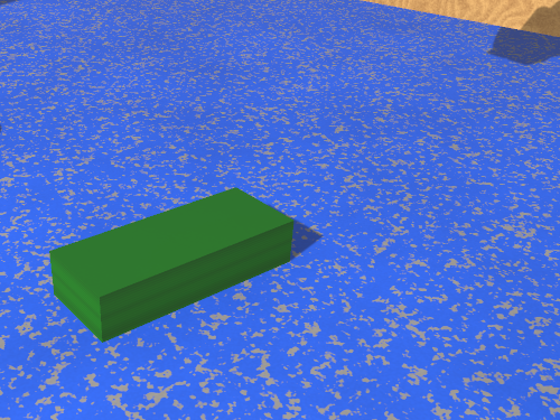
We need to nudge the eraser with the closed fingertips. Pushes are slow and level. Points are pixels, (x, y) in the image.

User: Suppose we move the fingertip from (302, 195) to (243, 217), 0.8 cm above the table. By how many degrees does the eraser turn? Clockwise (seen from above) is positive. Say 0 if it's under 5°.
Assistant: 0
